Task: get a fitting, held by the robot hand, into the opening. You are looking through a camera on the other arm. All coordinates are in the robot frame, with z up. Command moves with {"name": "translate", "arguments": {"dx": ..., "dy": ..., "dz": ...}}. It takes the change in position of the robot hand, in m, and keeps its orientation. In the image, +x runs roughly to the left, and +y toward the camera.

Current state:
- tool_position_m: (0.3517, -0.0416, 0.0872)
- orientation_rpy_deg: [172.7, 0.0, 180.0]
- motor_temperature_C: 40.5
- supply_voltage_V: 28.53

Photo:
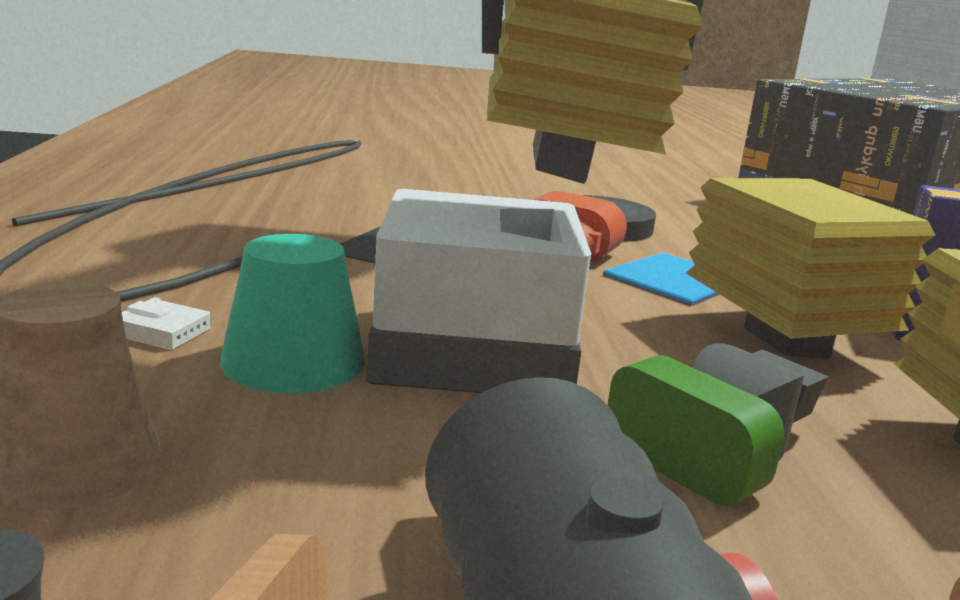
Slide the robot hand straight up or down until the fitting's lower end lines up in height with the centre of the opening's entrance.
{"name": "translate", "arguments": {"dx": 0.0000, "dy": 0.0000, "dz": -0.0173}}
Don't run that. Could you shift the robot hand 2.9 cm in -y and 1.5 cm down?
{"name": "translate", "arguments": {"dx": 0.0000, "dy": -0.0290, "dz": -0.0150}}
